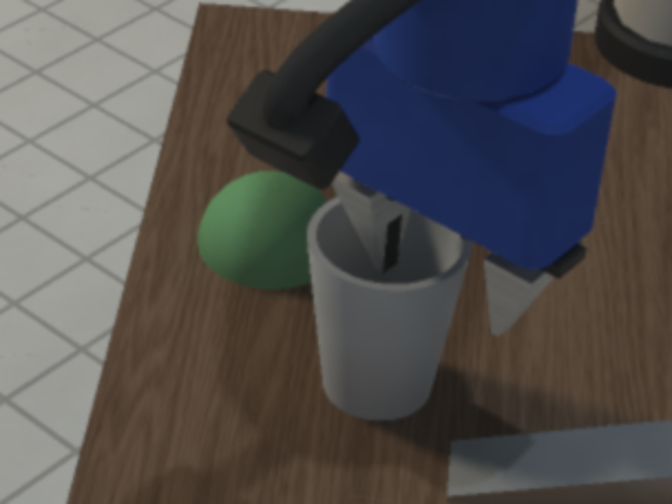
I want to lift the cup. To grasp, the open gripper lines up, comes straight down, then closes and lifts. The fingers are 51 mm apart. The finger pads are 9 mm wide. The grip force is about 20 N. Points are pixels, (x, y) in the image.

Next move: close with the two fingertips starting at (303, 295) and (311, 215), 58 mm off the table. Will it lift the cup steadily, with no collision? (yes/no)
no
